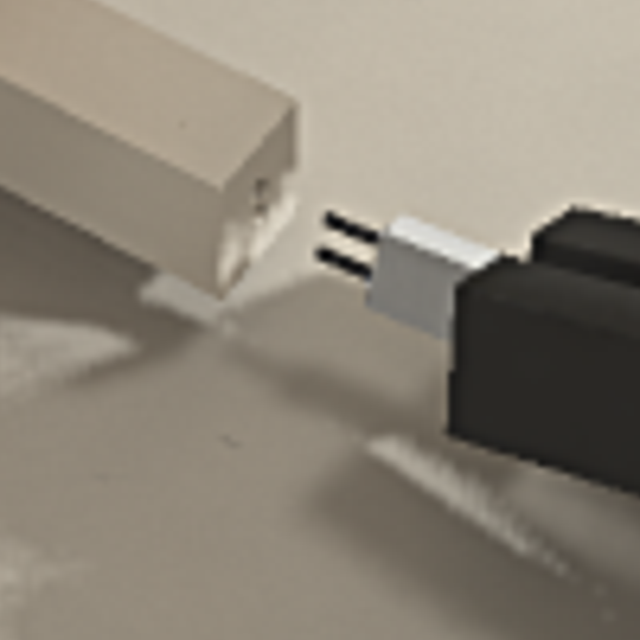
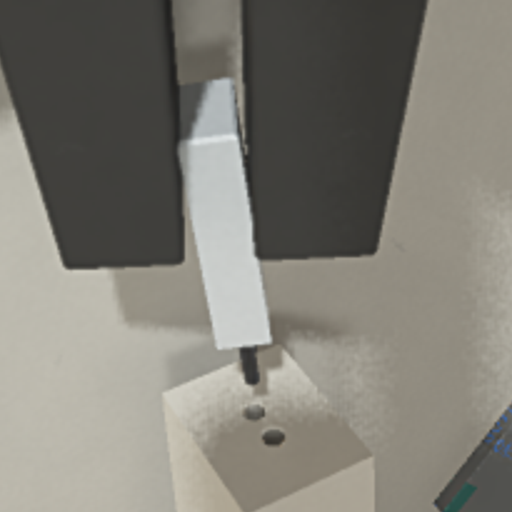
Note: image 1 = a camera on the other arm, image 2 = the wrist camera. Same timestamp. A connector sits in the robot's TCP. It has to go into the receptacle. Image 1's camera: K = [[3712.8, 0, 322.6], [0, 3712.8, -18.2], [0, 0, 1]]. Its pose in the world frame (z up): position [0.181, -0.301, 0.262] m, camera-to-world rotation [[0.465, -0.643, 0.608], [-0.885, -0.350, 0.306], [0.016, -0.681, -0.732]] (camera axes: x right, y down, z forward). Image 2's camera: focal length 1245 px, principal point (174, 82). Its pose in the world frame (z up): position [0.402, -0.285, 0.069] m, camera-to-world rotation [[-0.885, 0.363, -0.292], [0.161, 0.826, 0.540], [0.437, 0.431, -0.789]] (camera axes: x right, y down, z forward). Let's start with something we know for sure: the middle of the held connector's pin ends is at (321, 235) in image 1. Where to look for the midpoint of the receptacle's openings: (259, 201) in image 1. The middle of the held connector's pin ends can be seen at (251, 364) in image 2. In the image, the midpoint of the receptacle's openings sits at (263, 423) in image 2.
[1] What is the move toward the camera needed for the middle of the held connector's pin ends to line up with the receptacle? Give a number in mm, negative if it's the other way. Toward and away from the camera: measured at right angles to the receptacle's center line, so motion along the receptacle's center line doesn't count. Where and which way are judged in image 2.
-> 1
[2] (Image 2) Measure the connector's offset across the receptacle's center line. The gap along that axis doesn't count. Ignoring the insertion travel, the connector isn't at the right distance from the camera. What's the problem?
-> It's too far from the camera.
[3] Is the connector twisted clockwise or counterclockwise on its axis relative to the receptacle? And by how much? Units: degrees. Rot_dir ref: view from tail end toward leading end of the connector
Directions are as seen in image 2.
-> Clockwise, 26 deg
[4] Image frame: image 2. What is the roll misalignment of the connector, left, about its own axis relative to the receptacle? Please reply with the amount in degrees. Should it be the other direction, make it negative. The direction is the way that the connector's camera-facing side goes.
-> 26
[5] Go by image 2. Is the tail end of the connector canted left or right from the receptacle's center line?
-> Left
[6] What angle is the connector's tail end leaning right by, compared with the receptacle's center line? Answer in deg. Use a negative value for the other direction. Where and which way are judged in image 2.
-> -4
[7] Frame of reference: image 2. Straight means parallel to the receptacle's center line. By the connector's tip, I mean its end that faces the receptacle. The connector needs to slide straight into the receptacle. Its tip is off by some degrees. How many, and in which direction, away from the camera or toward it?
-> 3 degrees, away from the camera.
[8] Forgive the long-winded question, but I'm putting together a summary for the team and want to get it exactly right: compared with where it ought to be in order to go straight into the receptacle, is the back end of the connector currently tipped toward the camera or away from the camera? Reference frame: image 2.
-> Toward
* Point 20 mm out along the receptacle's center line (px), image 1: (445, 294)
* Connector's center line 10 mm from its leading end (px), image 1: (418, 275)
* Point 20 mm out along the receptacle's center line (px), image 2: (251, 248)
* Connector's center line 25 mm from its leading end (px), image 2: (210, 137)
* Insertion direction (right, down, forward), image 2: [0.09, 0.85, 0.51]
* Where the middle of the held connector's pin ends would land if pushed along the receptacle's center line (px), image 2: (255, 418)
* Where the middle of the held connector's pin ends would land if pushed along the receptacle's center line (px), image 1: (261, 204)
